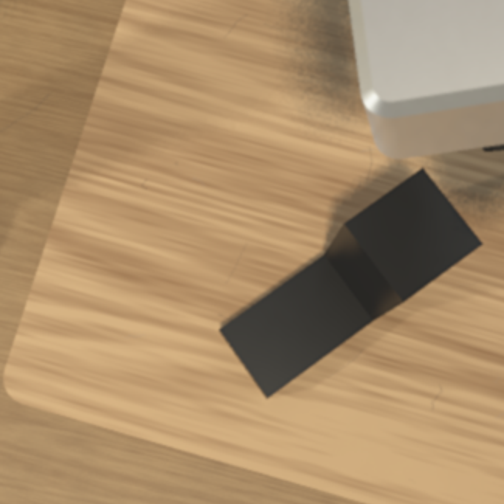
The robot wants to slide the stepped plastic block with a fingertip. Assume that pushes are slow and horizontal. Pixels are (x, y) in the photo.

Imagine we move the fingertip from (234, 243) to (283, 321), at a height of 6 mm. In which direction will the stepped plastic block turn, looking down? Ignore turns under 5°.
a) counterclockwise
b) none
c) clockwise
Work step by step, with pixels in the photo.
In the photo, it goes mostly down.
The center of mass is at (373, 267). Projected to the push's height, it's at (363, 277).
The push's line passes left of the center of mass.
Pushing down, left of the center of mass, turns it counterclockwise.
Answer: a
